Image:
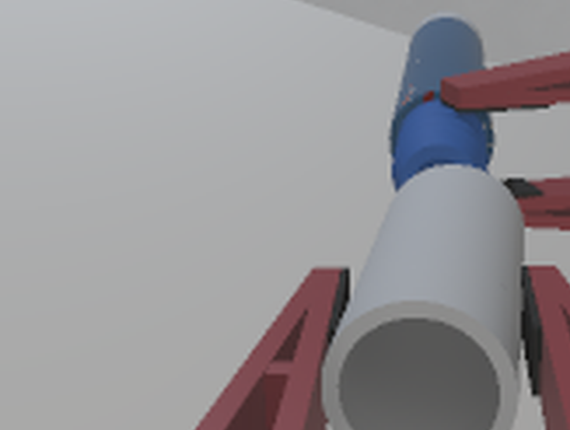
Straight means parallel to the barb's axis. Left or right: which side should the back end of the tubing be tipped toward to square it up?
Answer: Right

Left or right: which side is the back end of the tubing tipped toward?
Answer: Left

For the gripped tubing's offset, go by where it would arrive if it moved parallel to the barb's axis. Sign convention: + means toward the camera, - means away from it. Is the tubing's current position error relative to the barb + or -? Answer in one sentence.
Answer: The error is -.

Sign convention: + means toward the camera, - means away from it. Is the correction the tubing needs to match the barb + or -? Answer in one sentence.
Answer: The correction is +.

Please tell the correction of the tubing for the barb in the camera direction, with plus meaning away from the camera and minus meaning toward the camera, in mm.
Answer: -1.7 mm

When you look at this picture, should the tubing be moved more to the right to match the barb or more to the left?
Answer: left

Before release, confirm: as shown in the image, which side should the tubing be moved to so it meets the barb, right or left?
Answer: Left
